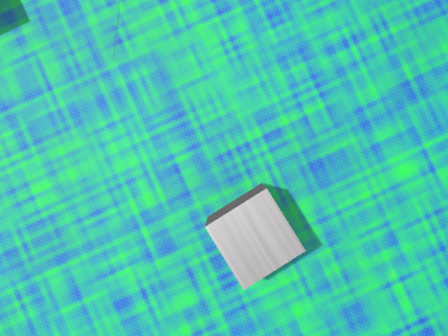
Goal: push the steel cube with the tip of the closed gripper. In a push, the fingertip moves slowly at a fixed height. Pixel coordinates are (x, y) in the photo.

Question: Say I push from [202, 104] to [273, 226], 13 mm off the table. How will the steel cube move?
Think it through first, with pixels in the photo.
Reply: In the photo, it goes mostly down.
The center of mass is at [253, 232].
The push's line passes right of the center of mass.
Pushing down, right of the center of mass, turns it clockwise.
Answer: It slides, and turns clockwise by about 55° (seen from above).
